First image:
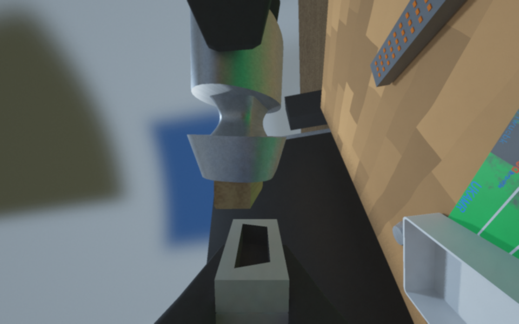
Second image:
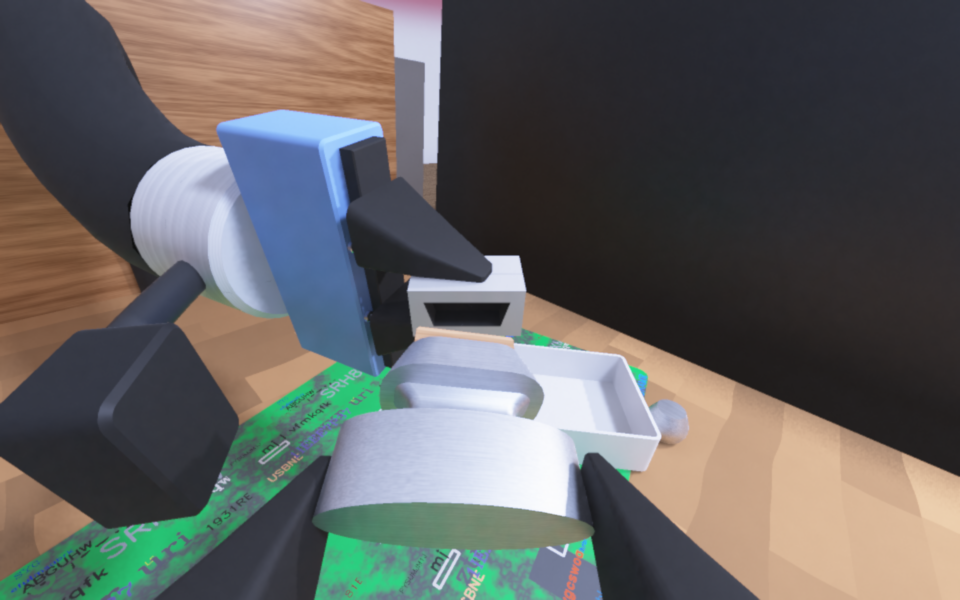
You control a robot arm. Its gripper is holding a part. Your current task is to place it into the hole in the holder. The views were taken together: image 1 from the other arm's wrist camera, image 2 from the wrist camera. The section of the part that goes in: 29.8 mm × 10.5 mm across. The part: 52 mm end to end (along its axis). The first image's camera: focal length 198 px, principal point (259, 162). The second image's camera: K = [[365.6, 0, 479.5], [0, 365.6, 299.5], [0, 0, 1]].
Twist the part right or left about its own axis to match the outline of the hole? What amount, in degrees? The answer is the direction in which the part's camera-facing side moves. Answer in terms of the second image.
Left, 10°
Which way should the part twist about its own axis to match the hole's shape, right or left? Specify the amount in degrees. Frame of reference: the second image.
Left, 10°
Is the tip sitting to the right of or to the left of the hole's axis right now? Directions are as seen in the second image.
Left
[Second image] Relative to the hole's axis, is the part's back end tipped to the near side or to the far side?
Far side
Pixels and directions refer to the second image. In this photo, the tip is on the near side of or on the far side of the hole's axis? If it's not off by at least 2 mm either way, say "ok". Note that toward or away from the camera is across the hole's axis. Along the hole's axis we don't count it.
Near side
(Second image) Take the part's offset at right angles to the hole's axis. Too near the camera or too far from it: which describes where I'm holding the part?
Too near the camera.
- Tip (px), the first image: (243, 196)
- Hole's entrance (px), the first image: (253, 241)
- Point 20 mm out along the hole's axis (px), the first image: (253, 191)
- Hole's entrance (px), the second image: (467, 314)
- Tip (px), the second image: (463, 343)
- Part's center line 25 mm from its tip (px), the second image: (461, 412)
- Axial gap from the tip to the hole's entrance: 19 mm
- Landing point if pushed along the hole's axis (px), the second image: (464, 306)
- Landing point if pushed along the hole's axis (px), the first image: (244, 243)
